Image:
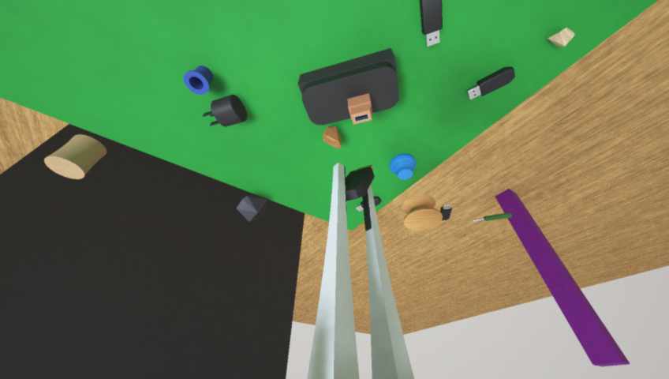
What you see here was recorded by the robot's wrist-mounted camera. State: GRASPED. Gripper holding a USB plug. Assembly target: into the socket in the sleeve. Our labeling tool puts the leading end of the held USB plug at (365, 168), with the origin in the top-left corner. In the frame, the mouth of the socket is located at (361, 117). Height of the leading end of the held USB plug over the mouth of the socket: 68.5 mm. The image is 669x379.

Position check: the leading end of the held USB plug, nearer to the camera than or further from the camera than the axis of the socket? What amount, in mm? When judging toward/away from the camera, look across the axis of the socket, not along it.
1.7 mm further
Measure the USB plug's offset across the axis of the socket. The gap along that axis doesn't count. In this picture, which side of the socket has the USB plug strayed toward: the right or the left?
It has strayed toward the left.
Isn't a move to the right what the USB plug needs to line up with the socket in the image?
Yes
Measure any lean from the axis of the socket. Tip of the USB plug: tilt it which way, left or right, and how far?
15.6° to the left
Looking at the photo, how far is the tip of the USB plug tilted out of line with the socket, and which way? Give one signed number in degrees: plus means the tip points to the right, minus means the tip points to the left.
15.6°
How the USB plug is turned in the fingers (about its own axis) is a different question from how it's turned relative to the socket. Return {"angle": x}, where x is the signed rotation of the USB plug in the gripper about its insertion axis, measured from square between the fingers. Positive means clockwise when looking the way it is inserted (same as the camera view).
{"angle": 20.5}
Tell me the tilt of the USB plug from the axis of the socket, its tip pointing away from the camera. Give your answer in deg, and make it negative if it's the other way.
24.4
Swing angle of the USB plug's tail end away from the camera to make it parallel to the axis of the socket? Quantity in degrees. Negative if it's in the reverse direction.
24.4
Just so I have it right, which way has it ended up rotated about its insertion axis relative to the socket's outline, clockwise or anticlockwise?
Anticlockwise
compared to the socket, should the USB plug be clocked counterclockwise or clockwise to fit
clockwise
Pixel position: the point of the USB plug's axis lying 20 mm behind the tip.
(359, 179)
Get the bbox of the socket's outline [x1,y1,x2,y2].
[354, 113, 368, 121]
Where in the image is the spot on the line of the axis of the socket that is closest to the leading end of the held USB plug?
(367, 167)
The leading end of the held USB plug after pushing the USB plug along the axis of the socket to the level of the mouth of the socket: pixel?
(360, 119)
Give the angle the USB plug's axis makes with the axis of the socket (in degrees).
28.7
